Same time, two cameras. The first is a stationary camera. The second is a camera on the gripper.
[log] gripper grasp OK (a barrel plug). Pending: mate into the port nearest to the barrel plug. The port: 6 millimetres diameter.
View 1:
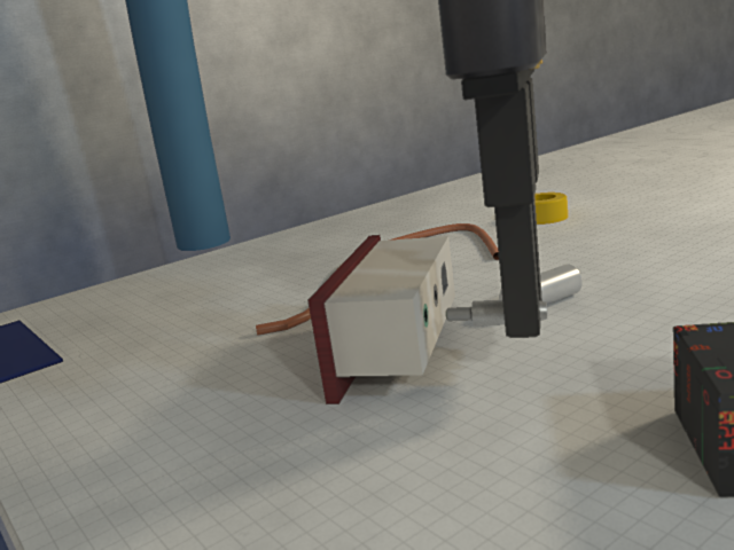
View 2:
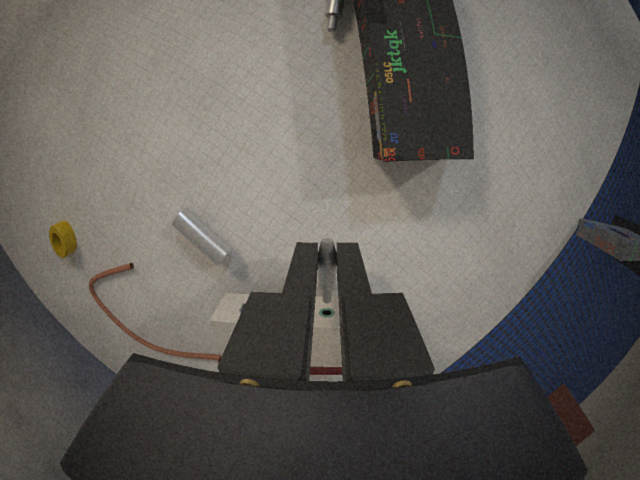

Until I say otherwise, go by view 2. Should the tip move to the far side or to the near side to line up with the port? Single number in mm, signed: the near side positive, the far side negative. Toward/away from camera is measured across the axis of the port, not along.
0.0
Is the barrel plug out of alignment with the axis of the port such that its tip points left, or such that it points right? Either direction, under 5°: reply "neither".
neither
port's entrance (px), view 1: (425, 315)
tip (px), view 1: (446, 314)
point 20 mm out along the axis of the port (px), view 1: (474, 313)
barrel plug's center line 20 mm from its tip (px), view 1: (496, 312)
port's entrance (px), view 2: (326, 312)
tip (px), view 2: (326, 301)
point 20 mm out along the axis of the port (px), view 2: (327, 285)
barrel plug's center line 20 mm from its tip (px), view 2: (327, 272)
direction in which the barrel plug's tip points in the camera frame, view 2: [0.01, 0.93, 0.36]
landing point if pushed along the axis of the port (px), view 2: (326, 312)
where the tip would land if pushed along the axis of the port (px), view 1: (425, 315)
